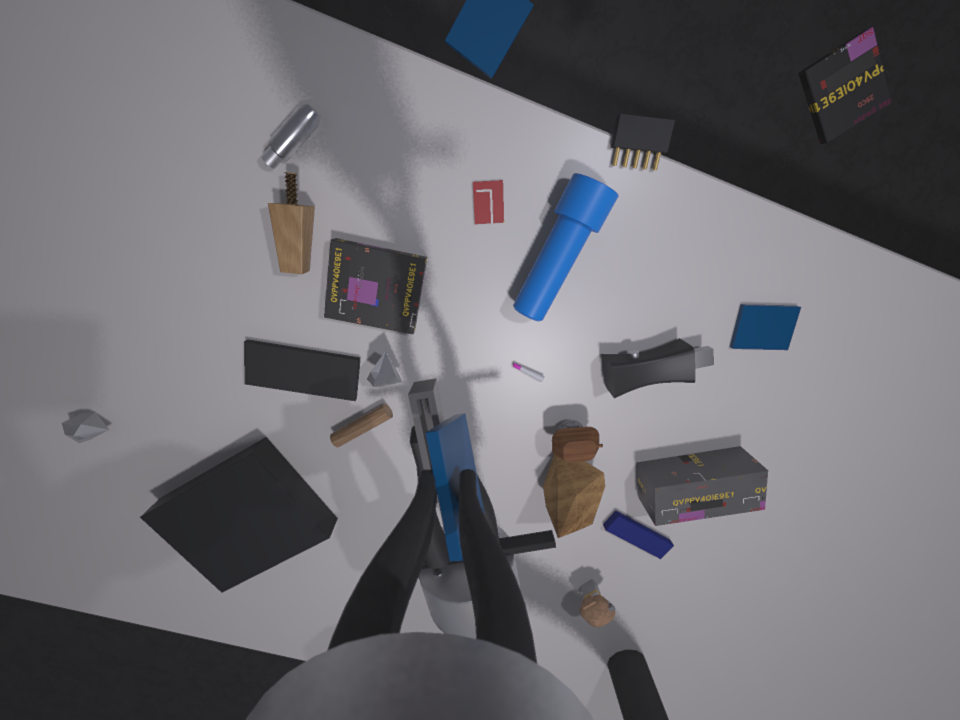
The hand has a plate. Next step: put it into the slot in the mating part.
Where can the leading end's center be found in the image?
[470, 465]
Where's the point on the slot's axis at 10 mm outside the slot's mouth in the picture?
[430, 455]
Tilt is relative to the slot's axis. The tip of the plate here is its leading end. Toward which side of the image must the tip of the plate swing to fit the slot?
Left
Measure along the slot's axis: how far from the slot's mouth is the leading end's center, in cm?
1.07 cm
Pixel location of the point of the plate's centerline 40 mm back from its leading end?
[443, 496]
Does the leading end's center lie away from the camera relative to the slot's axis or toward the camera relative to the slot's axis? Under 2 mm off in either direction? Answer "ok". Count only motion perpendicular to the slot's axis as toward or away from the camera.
away
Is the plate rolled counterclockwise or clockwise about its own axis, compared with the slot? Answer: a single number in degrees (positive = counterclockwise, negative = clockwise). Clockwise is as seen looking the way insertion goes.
2
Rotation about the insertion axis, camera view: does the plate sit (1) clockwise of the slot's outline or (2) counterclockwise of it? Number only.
2
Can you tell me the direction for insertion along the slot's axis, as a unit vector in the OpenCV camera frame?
[-0.01, -0.20, 0.98]
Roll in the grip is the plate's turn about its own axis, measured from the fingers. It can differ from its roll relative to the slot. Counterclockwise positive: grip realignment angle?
-11°
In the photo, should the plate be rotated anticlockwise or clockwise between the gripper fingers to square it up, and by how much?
It should be rotated 11° clockwise between the fingers.
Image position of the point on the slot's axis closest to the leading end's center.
[430, 456]
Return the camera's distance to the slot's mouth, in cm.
21.4 cm
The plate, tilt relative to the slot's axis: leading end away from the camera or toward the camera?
away
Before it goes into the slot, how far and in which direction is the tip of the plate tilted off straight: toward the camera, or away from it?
7° away from the camera
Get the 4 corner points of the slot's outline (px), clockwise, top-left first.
[416, 399], [427, 397], [446, 492], [435, 494]
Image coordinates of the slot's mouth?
[431, 447]
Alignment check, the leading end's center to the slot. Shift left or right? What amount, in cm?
left, 1.94 cm
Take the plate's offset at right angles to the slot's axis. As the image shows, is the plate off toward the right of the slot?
Yes
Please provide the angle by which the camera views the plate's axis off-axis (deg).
22°
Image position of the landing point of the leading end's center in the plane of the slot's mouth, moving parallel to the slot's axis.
[470, 456]
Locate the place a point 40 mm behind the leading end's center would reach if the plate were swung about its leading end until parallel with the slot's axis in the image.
[471, 513]
